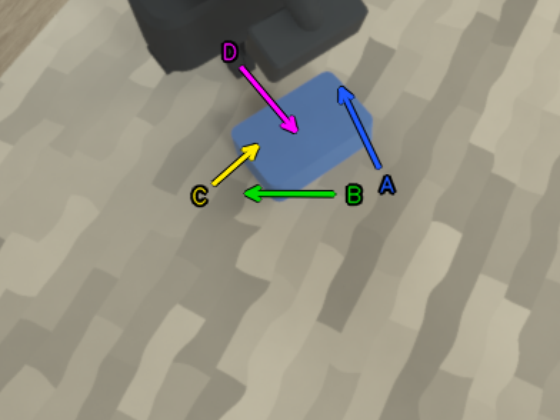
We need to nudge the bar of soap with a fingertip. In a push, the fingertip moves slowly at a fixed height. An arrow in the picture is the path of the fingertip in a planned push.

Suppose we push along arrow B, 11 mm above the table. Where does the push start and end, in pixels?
From (333, 194) to (247, 193)

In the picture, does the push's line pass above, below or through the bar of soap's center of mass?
Below it

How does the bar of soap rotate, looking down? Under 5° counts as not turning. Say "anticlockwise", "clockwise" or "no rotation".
clockwise
